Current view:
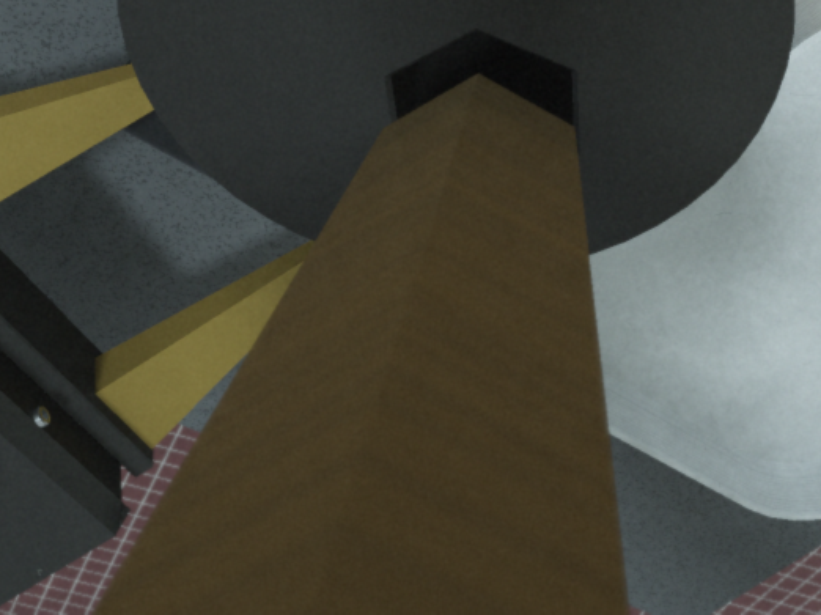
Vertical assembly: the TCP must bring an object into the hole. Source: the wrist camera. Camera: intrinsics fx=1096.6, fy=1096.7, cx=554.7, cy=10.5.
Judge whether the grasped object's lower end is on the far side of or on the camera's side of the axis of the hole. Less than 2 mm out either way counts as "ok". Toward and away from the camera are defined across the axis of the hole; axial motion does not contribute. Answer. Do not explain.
ok

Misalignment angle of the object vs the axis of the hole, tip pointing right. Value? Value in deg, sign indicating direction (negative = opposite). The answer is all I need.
2

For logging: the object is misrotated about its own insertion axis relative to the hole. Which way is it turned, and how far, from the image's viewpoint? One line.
clockwise 2 degrees

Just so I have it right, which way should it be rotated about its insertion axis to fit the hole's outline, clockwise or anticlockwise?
Anticlockwise

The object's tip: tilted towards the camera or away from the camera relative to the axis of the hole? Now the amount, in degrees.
Away, 26 deg
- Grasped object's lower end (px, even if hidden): [480, 178]
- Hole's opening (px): [484, 117]
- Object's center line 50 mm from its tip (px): [456, 295]
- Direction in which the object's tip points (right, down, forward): [-0.01, -0.14, 0.99]
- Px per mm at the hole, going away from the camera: 4.3
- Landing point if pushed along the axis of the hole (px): [485, 116]
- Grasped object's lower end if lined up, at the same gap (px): [479, 179]
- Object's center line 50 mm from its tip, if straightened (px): [459, 441]
